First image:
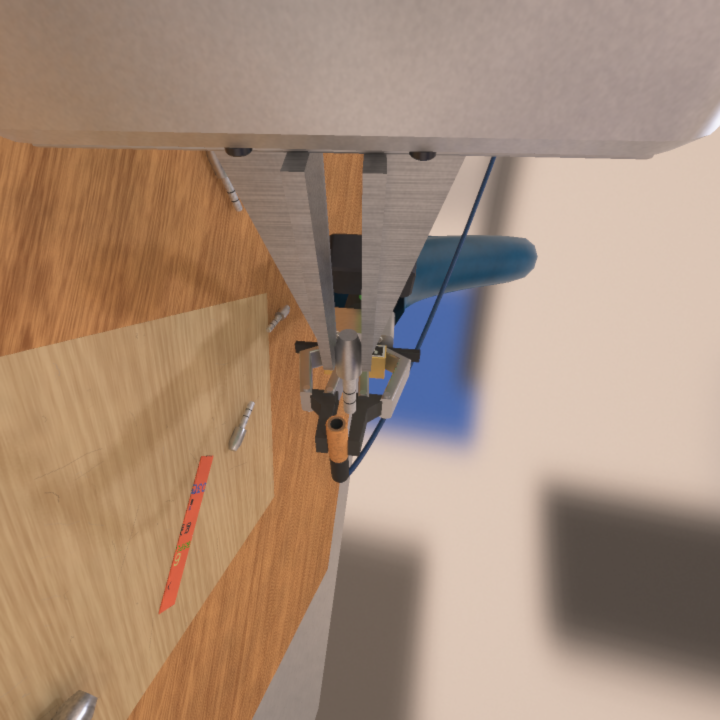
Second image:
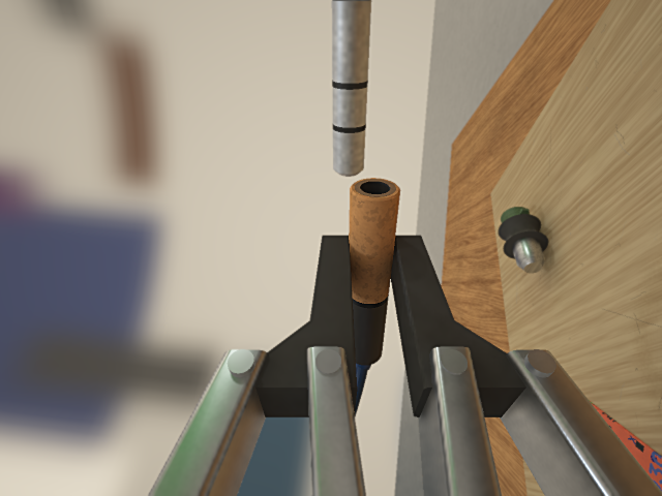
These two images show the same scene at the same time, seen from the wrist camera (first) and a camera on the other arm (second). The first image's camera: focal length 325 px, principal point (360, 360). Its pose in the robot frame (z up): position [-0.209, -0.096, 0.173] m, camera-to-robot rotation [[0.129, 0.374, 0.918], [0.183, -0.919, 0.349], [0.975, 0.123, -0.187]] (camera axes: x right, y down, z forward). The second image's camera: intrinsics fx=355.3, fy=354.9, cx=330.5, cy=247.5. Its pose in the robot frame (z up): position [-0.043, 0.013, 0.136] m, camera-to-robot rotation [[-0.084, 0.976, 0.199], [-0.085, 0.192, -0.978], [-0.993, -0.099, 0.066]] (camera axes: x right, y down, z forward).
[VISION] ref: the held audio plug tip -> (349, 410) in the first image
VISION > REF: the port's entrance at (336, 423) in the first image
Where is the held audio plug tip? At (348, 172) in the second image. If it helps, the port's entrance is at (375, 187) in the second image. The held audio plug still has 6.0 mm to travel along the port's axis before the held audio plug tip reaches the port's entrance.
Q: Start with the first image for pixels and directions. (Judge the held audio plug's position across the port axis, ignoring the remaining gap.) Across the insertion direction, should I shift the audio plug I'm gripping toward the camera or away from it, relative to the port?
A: I should shift it toward the camera.

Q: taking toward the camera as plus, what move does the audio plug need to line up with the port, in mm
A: +3.8 mm

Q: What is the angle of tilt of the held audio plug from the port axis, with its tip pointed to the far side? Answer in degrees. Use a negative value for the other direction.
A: 0
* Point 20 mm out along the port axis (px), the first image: (334, 400)
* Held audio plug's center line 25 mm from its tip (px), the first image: (349, 378)
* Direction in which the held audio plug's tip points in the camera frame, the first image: [-0.01, 0.71, 0.70]
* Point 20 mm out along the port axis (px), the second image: (381, 94)
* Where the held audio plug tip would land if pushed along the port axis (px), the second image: (347, 198)
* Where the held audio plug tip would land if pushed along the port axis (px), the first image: (350, 417)
